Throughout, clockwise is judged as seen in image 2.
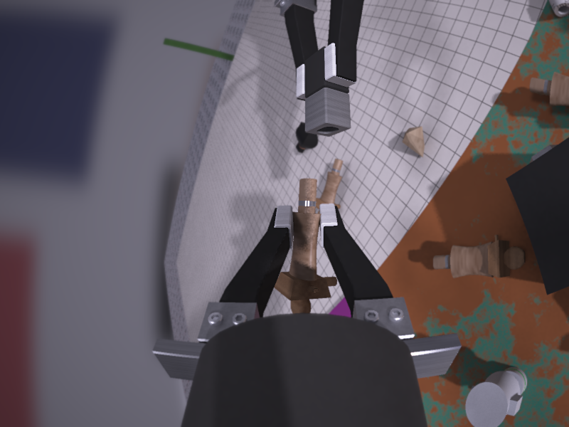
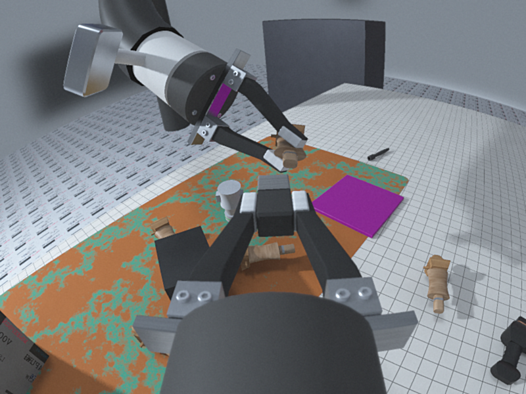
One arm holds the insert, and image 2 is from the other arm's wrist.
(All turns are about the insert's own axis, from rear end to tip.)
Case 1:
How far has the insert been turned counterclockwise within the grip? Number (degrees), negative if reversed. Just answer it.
+26

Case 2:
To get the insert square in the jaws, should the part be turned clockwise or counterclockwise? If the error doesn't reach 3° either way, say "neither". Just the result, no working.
Clockwise
